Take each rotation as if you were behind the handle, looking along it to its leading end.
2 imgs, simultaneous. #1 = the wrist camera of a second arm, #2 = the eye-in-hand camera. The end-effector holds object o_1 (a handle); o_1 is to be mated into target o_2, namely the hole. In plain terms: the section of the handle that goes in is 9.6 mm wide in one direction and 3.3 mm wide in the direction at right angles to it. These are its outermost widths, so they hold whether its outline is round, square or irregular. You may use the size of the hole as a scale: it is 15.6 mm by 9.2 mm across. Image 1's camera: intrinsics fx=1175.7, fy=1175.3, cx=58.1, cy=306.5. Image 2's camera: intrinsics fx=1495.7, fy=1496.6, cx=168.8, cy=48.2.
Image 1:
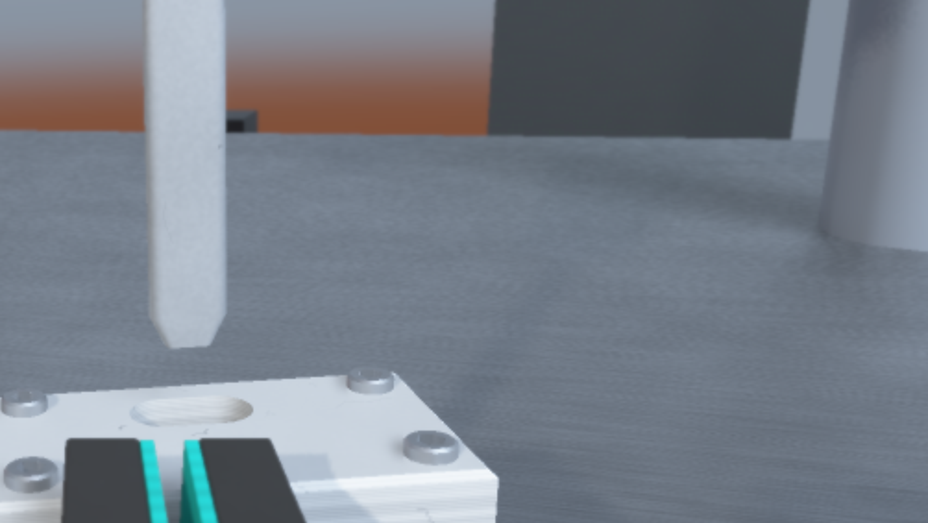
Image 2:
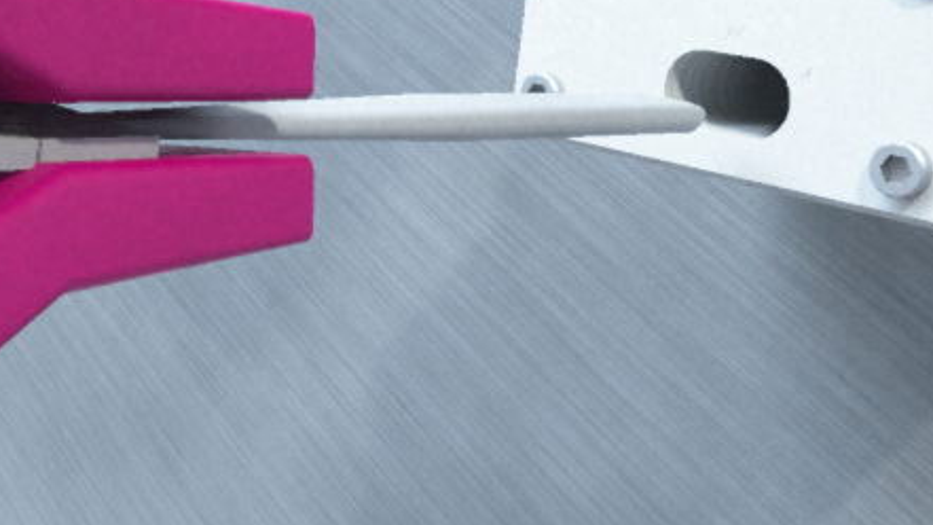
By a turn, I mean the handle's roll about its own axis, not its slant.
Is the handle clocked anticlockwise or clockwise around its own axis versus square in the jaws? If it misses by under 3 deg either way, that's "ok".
Clockwise

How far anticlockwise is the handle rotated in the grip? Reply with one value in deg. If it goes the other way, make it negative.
-8
